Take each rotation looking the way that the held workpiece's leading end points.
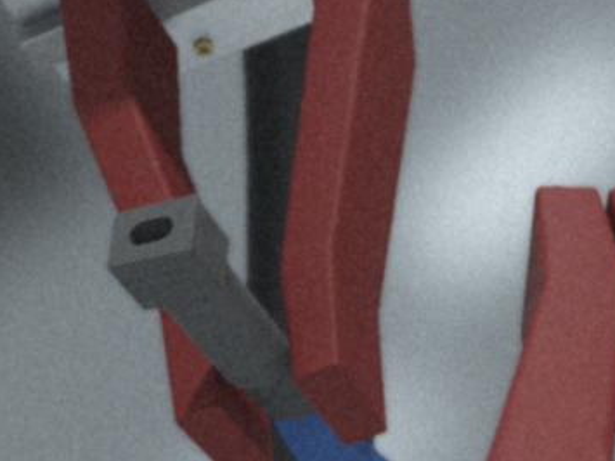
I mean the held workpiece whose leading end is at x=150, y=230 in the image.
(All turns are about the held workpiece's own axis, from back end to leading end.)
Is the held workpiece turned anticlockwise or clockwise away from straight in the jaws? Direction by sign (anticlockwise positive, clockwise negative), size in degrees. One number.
10
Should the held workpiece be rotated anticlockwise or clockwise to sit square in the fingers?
clockwise
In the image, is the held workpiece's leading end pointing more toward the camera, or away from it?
toward
